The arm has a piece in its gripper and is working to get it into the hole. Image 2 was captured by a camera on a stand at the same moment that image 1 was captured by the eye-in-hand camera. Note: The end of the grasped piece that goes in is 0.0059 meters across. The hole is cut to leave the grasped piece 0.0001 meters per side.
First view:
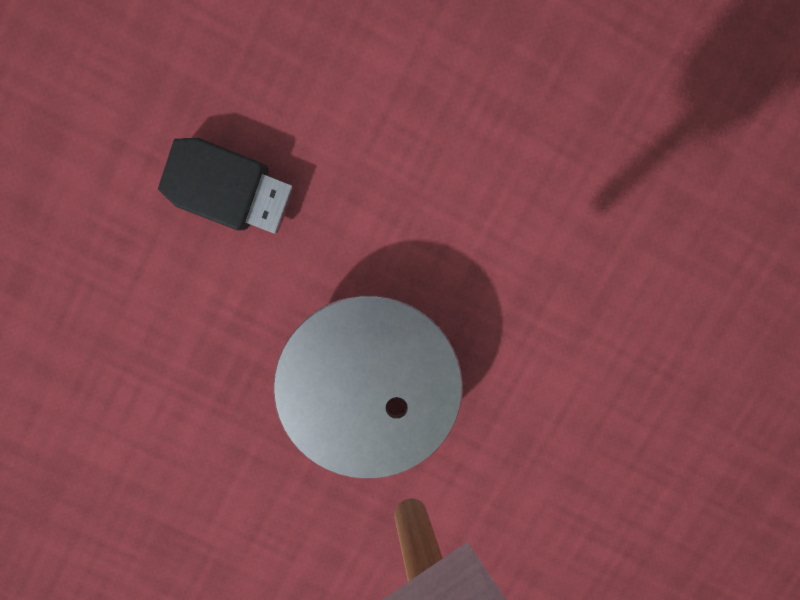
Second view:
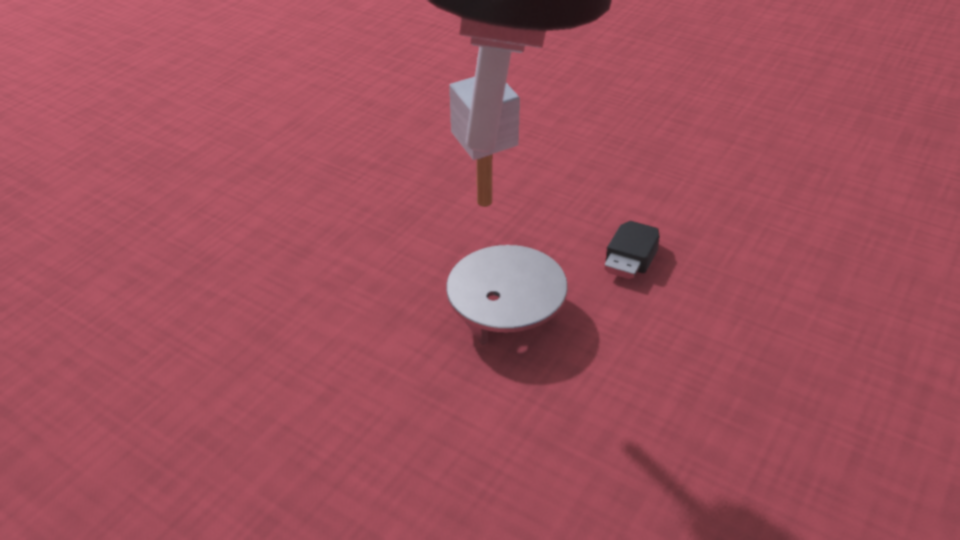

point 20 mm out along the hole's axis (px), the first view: (398, 437)
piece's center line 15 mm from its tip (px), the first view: (424, 563)
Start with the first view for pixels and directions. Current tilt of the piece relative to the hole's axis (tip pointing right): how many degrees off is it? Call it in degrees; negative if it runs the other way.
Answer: -5
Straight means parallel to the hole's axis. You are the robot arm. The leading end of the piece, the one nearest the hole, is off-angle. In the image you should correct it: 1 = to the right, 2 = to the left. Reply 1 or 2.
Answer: 1
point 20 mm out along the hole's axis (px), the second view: (492, 259)
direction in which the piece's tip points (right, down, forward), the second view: [0.01, 0.68, 0.73]
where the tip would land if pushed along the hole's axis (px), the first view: (401, 414)
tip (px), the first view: (410, 514)
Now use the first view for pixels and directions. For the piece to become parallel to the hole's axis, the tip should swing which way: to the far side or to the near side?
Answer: near side
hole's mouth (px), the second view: (493, 295)
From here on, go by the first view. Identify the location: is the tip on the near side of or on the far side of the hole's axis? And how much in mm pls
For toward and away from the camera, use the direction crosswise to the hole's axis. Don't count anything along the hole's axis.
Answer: 1.9 mm to the far side
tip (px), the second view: (484, 201)
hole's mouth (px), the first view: (396, 407)
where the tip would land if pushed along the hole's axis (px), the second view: (488, 297)
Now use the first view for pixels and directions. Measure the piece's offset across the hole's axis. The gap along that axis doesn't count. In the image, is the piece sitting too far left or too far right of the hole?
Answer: Right
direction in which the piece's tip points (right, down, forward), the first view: [-0.12, -0.10, 0.99]
